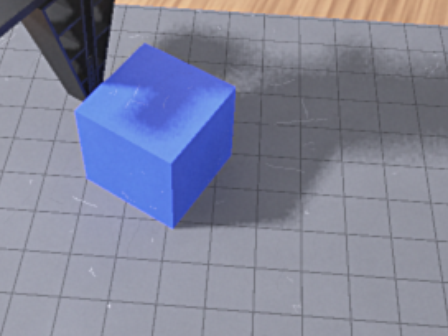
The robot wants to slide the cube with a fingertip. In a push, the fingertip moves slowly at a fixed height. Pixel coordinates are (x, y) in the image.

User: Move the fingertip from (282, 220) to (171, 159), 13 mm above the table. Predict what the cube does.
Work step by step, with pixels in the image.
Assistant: In the image, it goes mostly left.
The center of mass is at (158, 134). Projected to the push's height, it's at (159, 152).
The push's line passes through the center of mass.
Pushing left, through the center of mass, slides it with almost no turn.
Answer: It slides along with almost no turn.
